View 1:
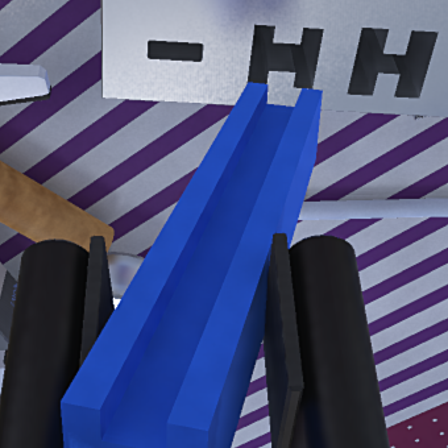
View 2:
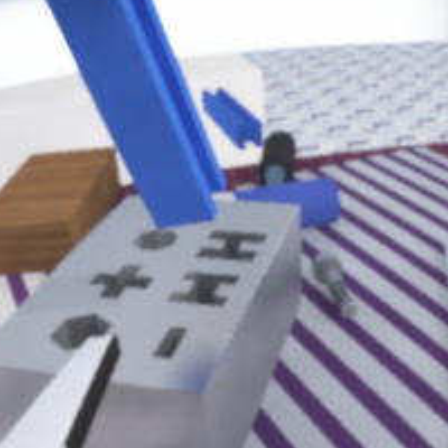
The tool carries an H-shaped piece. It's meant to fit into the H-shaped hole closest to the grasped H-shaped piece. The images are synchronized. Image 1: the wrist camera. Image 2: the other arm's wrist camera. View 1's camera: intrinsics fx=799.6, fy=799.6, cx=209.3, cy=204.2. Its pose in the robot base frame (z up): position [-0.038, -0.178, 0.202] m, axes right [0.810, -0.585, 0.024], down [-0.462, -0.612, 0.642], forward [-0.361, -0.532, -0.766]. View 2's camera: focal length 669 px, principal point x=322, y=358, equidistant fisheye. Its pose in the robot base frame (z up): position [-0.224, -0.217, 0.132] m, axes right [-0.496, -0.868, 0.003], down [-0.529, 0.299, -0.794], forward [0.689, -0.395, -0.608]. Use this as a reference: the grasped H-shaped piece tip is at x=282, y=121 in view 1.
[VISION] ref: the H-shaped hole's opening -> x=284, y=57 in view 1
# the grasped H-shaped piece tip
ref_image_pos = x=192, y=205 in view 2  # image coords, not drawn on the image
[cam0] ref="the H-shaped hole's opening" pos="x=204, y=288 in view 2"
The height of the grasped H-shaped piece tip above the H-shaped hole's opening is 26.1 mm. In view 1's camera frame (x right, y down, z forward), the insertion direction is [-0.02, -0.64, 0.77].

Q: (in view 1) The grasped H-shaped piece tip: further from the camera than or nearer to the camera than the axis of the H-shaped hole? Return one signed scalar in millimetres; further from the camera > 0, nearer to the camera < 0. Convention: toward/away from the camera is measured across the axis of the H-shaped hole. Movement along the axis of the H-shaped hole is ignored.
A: -0.6
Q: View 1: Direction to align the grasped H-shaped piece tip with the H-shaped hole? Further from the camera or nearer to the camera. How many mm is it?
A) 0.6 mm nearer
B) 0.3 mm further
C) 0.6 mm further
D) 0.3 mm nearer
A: C
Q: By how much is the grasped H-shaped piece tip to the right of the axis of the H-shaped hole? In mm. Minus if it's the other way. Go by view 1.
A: -2.9
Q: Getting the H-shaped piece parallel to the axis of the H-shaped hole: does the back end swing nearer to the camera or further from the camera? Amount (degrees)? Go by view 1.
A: Further, 15 degrees
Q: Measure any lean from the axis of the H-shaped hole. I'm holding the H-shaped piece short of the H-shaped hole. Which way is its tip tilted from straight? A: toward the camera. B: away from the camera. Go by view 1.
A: B
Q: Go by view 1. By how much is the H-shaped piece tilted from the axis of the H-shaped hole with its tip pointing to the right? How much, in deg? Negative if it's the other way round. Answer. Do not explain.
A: 12
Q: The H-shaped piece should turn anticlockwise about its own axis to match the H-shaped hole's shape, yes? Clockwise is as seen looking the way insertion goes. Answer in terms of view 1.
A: No
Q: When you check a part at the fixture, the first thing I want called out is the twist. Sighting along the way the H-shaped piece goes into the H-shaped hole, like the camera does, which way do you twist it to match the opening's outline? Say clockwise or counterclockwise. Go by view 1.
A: clockwise
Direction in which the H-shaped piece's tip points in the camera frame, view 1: [0.23, -0.46, 0.86]
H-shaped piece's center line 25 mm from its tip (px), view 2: x=155, y=123
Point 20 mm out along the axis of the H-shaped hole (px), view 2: x=197, y=221
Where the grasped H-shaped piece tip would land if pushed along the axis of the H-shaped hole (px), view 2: x=201, y=293
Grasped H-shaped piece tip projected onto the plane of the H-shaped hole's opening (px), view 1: x=271, y=57
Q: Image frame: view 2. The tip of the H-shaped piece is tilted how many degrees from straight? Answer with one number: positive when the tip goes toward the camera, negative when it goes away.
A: -11°
